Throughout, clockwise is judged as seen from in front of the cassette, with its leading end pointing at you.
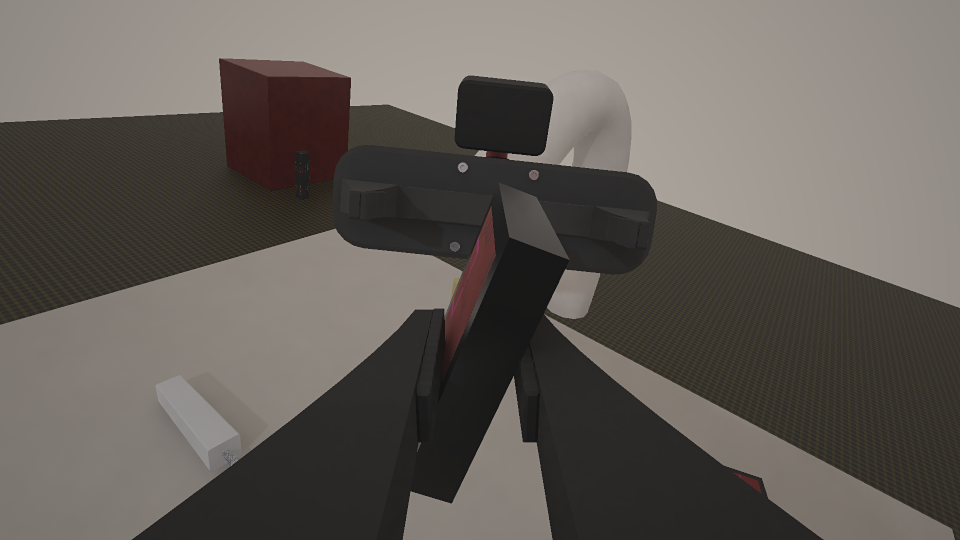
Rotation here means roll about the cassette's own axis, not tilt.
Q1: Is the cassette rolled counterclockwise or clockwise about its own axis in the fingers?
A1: Counterclockwise
